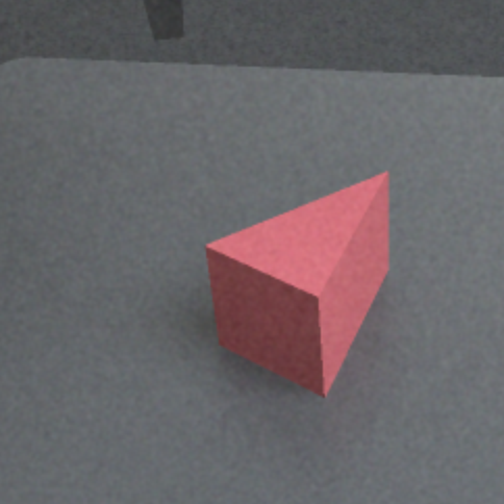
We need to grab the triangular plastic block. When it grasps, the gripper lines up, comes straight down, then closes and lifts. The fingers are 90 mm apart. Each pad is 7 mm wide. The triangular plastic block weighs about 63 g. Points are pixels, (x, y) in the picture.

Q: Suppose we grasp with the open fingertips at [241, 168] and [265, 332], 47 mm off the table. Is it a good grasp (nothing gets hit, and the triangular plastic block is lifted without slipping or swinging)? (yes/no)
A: no
